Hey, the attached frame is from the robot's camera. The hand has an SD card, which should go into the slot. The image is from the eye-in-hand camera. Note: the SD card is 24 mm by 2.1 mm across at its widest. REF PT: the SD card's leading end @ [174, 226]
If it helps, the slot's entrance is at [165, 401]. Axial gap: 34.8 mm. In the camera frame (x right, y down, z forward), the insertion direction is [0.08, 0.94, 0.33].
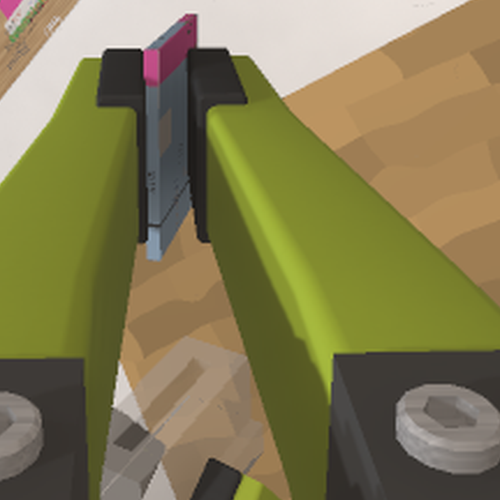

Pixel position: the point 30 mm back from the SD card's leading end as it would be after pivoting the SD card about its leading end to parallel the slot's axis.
[161, 46]
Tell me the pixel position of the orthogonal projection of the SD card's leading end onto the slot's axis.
[150, 223]
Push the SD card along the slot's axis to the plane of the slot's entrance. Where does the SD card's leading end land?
[187, 405]
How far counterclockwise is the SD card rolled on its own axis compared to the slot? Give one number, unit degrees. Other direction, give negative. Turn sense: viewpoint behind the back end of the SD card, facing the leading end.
17.8
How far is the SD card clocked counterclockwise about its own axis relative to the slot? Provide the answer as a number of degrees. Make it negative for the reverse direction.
17.8
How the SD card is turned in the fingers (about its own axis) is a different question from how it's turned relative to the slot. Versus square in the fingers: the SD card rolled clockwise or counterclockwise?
clockwise
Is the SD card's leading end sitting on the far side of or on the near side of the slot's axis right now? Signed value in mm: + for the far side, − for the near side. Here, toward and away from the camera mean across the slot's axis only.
-2
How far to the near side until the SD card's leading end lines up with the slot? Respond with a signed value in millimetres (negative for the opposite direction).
-2
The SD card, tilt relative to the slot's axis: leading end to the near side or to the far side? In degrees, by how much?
near side, 2.6°
